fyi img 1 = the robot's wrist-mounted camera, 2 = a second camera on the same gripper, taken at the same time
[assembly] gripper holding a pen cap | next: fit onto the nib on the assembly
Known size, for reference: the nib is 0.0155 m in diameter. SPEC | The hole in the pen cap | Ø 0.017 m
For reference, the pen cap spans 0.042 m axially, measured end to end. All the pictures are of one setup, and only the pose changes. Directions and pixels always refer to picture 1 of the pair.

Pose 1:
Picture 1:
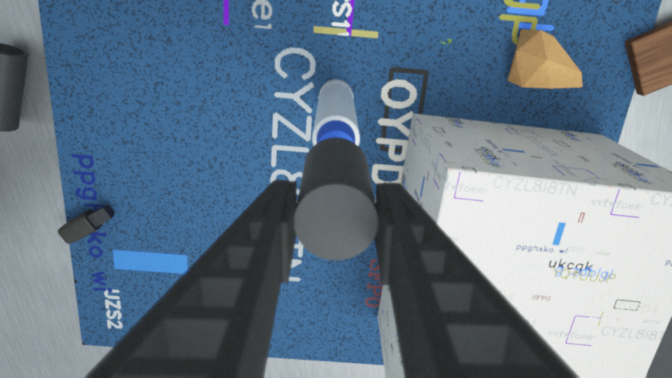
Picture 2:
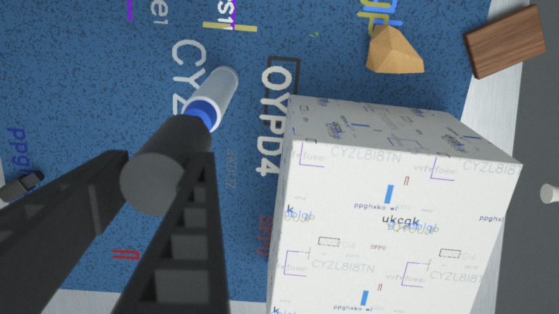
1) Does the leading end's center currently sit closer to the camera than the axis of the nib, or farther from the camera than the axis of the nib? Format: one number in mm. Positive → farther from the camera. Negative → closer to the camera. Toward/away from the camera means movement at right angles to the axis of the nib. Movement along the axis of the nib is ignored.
0.0
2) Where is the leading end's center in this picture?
[335, 167]

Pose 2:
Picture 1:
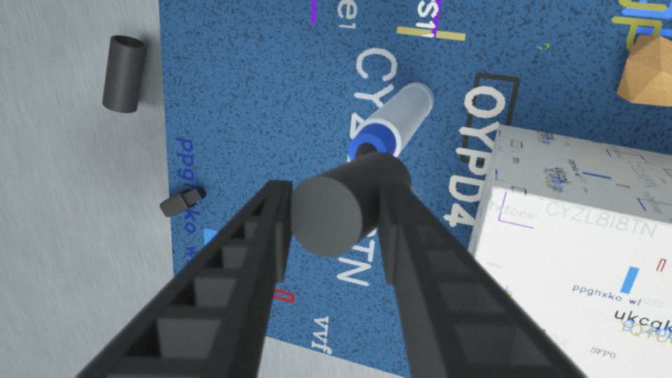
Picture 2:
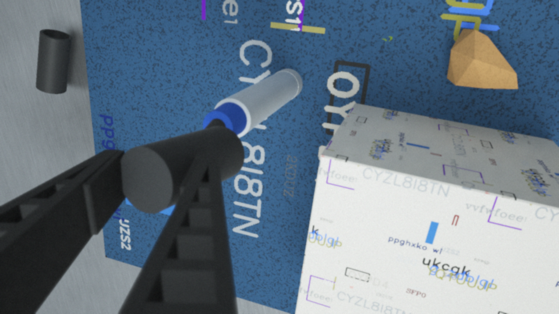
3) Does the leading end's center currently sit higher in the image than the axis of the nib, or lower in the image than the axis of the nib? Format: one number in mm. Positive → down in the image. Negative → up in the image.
5.2
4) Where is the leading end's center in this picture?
[380, 183]

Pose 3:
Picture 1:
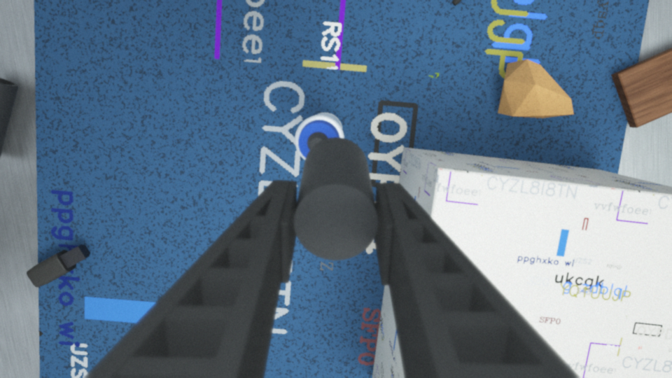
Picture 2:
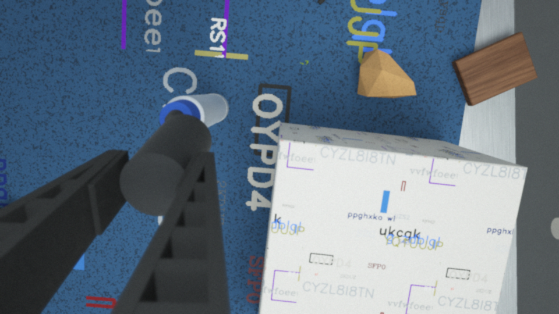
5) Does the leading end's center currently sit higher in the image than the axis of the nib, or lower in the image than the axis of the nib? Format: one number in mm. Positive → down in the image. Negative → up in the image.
7.3
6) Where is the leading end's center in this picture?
[335, 167]

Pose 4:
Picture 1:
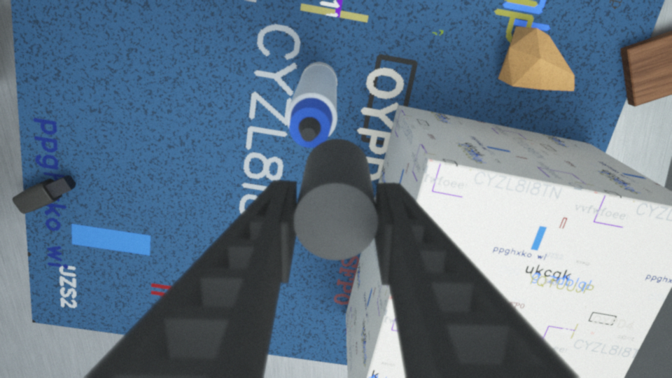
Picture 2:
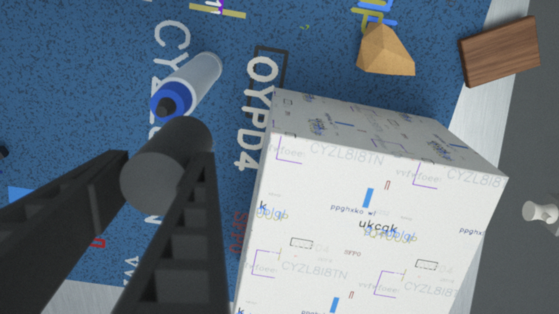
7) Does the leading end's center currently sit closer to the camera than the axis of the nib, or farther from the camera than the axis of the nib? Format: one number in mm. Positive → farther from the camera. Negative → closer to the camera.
10.2
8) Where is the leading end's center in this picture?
[337, 169]
